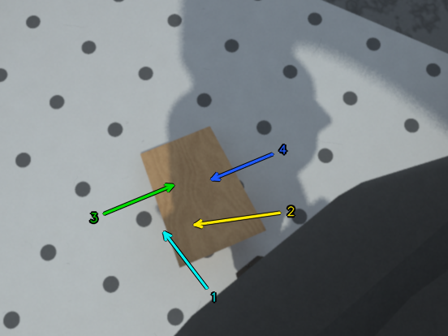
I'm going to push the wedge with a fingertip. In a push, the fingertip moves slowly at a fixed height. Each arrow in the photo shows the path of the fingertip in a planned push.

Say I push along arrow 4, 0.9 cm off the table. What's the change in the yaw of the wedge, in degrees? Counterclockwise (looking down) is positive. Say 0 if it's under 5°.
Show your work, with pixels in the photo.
The push goes from (272, 154) to (212, 179).
In the photo, it goes mostly left.
The center of mass is at (203, 205).
The push's line passes above the center of mass.
Pushing left, above the center of mass, turns it counterclockwise.
Answer: 20
